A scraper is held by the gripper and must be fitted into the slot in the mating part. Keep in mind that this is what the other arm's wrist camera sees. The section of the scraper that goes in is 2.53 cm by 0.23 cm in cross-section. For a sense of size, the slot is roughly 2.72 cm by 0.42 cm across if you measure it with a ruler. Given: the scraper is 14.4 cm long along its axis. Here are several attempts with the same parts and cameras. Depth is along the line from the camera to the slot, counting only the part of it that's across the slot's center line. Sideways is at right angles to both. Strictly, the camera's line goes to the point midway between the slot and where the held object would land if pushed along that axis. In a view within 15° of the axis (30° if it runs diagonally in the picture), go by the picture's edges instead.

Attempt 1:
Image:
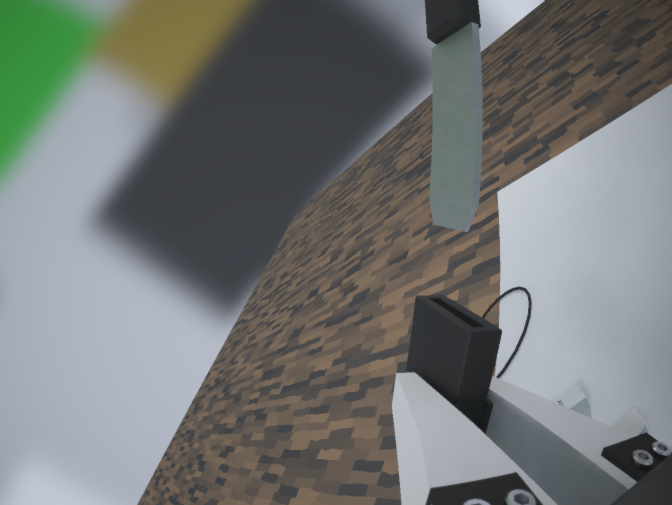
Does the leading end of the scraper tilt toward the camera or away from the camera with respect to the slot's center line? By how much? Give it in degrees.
toward, 1 deg
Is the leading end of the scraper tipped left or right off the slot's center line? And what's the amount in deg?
left, 1 deg
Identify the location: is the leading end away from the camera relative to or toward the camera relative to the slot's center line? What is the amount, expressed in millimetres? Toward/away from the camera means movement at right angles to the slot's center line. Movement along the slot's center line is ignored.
away, 4.7 mm
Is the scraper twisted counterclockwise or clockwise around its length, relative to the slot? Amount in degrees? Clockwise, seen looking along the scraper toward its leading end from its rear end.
0 deg
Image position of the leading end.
[449, 228]
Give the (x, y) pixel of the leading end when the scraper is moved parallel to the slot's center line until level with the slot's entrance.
[441, 304]

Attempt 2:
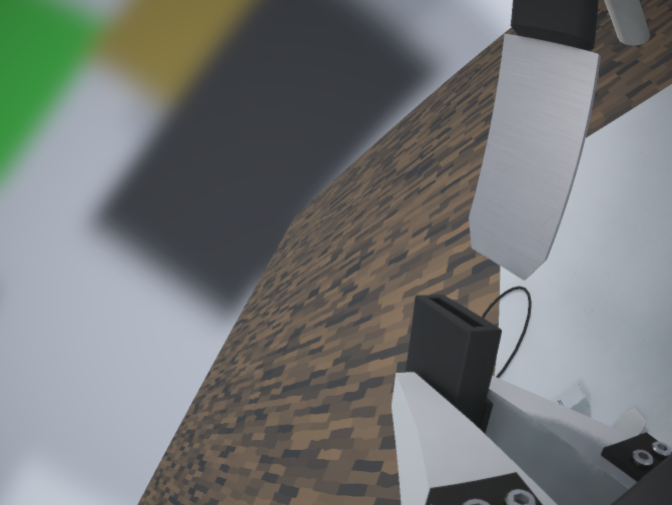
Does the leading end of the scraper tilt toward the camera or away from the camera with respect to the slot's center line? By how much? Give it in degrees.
away, 15 deg
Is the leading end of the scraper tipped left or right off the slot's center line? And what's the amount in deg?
left, 12 deg
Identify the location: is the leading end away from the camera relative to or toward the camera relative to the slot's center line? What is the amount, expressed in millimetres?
toward, 2.7 mm
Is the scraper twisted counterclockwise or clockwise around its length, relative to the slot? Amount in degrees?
counterclockwise, 25 deg
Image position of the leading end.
[497, 263]
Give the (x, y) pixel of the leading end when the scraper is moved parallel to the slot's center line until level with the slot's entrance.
[489, 318]

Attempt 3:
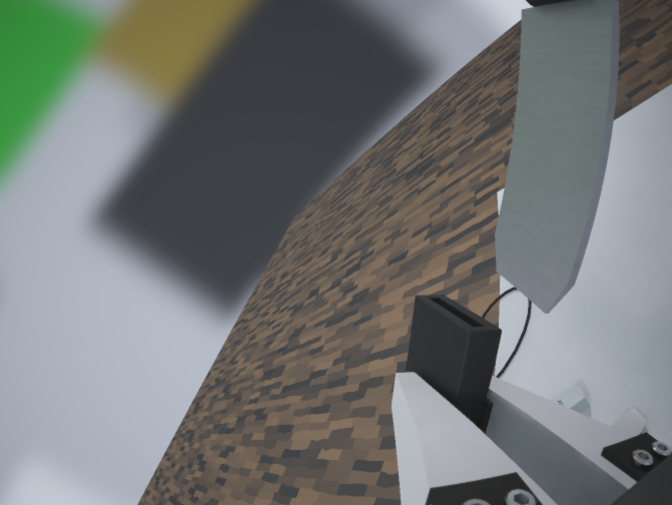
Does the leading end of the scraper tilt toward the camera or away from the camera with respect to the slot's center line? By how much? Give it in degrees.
away, 10 deg
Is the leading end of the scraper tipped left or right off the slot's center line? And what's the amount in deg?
left, 8 deg
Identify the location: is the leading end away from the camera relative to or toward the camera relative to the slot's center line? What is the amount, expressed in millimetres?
toward, 26.6 mm
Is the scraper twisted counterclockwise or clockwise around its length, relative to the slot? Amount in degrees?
0 deg
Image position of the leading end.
[520, 290]
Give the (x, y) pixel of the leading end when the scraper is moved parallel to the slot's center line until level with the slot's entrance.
[508, 353]

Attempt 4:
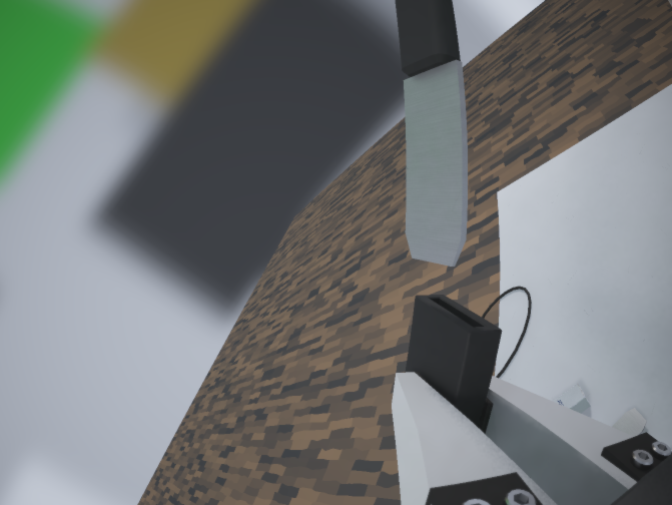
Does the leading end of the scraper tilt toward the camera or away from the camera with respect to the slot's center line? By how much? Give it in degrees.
toward, 2 deg
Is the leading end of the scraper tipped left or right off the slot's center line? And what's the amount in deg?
right, 2 deg
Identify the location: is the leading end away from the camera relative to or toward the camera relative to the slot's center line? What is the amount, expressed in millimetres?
away, 6.3 mm
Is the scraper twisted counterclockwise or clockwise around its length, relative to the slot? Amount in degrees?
counterclockwise, 14 deg
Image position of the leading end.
[432, 262]
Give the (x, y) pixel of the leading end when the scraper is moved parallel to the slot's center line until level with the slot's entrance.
[428, 301]

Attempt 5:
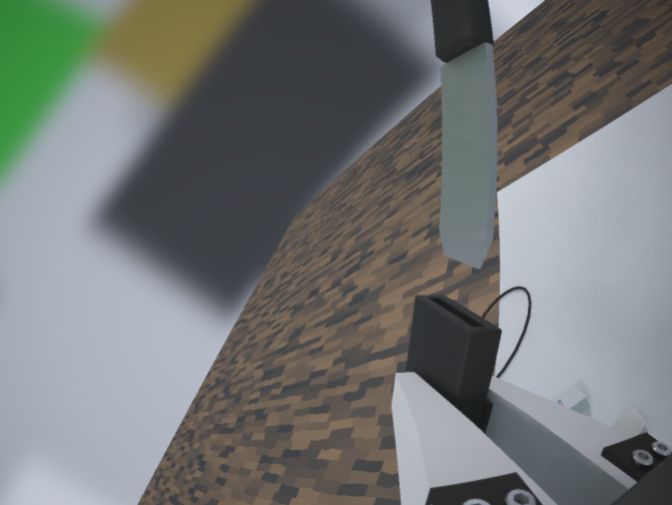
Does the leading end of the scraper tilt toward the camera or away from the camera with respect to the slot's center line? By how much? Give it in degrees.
0 deg
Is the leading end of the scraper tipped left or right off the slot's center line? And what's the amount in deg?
0 deg
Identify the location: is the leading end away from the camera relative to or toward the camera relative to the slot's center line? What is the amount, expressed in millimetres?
0.0 mm
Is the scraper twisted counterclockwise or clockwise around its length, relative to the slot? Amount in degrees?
0 deg
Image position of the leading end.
[460, 261]
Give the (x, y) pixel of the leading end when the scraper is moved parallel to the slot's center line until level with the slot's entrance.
[454, 310]

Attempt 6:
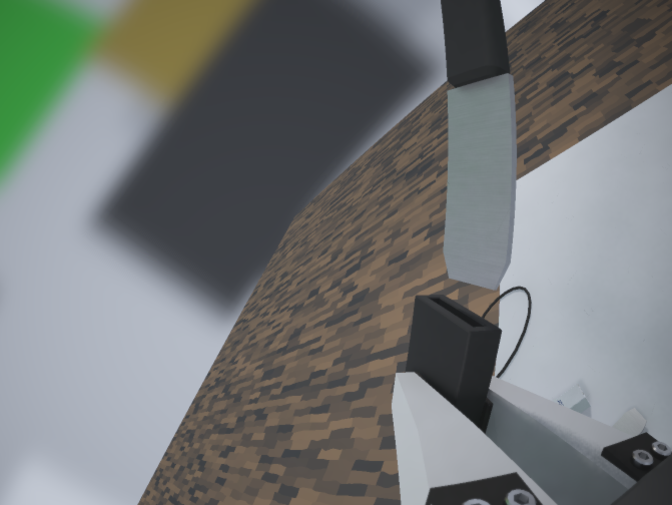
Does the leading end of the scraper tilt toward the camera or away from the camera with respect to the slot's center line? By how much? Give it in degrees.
toward, 4 deg
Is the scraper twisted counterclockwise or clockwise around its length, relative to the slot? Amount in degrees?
counterclockwise, 14 deg
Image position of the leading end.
[471, 283]
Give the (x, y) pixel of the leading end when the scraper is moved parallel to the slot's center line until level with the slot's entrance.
[467, 310]

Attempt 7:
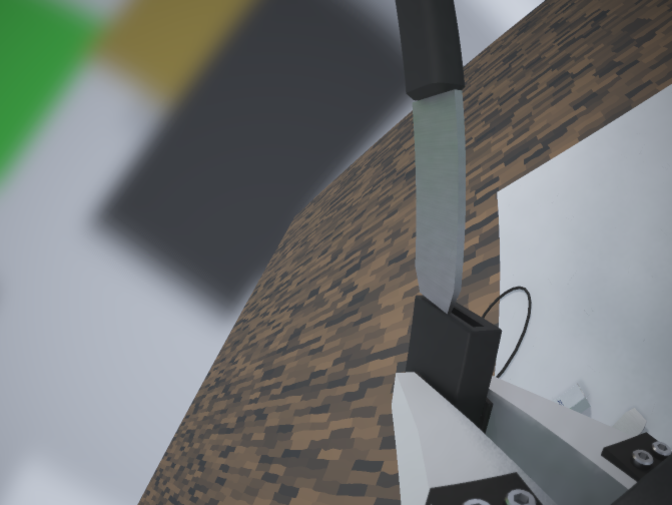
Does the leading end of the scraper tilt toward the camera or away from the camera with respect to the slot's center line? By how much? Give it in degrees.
away, 6 deg
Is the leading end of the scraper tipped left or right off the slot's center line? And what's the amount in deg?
right, 2 deg
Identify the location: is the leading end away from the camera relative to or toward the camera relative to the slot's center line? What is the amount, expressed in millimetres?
away, 2.7 mm
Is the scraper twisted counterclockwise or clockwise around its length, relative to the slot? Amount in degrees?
0 deg
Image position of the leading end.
[434, 302]
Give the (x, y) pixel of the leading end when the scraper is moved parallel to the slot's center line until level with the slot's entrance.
[434, 304]

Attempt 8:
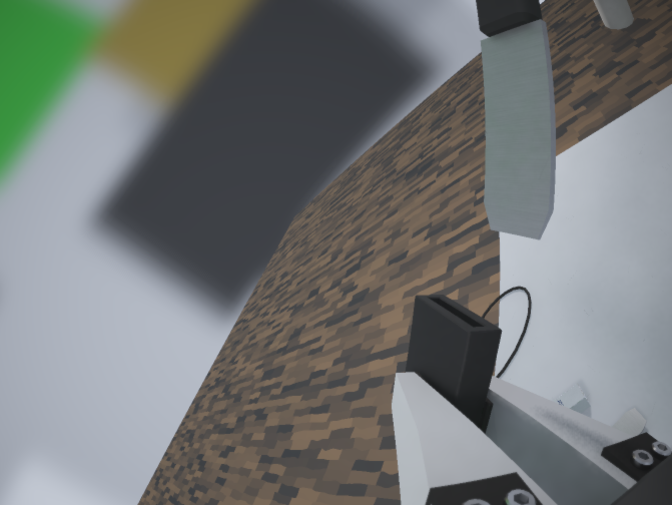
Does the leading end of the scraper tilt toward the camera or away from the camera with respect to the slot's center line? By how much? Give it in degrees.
0 deg
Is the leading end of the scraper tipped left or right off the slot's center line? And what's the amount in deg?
0 deg
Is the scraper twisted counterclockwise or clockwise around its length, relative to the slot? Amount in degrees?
counterclockwise, 8 deg
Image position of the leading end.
[514, 234]
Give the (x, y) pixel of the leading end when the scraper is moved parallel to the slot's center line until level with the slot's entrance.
[502, 316]
